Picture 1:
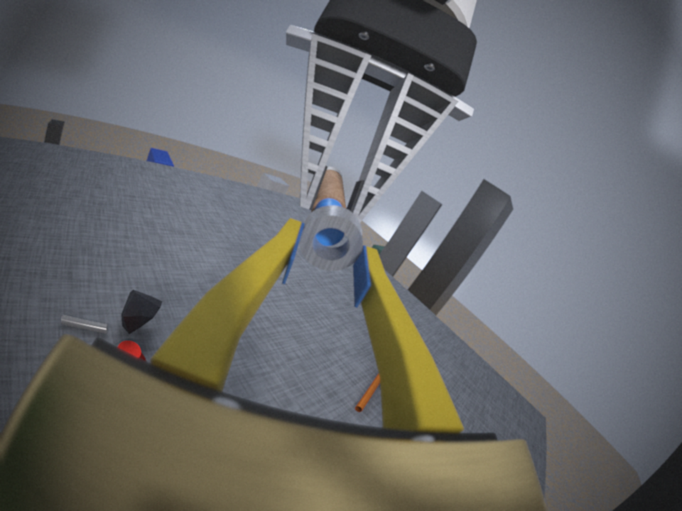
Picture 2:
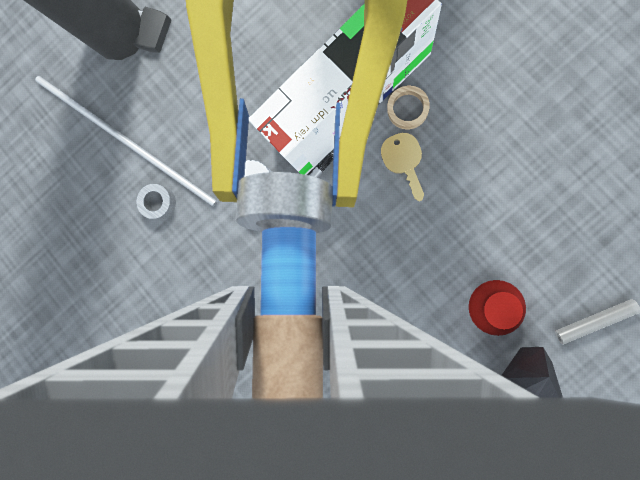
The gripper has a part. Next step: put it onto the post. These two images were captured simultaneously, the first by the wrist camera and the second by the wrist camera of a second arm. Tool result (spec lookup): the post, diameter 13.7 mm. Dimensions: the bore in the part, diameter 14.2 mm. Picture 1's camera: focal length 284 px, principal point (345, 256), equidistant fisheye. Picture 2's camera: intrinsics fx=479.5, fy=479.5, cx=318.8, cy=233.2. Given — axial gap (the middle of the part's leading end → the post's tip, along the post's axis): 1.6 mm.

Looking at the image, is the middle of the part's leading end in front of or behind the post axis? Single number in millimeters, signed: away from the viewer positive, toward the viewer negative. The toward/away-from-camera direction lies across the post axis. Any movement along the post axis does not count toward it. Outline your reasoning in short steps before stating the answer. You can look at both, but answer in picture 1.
Picture 1: leading end at (332, 232), post at (328, 231)
Picture 2: leading end at (283, 225), post at (289, 232)
Let g be the gap along the axis, d the offset away from picture 1's camera, and s the offset to the right in picture 1
s ≈ 1.6 mm
In picture 1 it looks 0.3 mm out along the axis: 0.46 g + 0.89 d - 0.01 s = 0.3
In picture 2 it looks 1.8 mm out along the axis: 0.98 g - 0.18 d + 0.06 s = 1.8
Solving: g = 1.6 mm, d = -0.5 mm
Final answer: -0.5

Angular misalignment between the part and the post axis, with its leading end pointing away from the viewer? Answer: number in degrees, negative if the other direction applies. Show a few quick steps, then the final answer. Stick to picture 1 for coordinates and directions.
If it were straight, the part would be seen about 28° from end-on
It's seen about 27° from end-on
Its tail end leans 28 - 27 = 1° toward the viewer, so its leading end points away from the viewer
Final answer: +1

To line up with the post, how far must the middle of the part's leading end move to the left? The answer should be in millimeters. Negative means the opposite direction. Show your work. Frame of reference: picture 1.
Leading end at (332, 232), post at (328, 231)
Gap along the axis ≈ 1.6 mm
Pushed straight on, it lands at (332, 230)
Its miss has a component of 3.8 px to the right
Scale that way ≈ 2.41 px/mm
Offset = 3.8 / 2.41 = 1.6 mm
Final answer: +1.6

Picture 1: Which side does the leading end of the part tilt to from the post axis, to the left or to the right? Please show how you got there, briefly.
Leading end at (332, 232)
10 mm back along its center line: (331, 244)
If it were straight, that would be at (332, 244)
The difference has a component of 1.2 px to the left
At about 2.64 px/mm, that's 1.2 / 2.64 = 0.5 mm
Its tail end leans asin(0.5 / 10) = 3° that way, so its leading end points to the right
Final answer: right
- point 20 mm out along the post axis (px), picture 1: (327, 257)
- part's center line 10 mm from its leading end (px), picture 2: (286, 187)
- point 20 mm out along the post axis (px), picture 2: (289, 157)
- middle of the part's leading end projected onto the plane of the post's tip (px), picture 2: (283, 231)

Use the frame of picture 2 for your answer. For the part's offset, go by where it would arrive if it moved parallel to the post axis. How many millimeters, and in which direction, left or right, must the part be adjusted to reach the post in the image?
1.4 mm, right

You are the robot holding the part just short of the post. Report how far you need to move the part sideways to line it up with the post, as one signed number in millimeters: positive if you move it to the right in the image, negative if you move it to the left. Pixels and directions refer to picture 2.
+1.4 mm
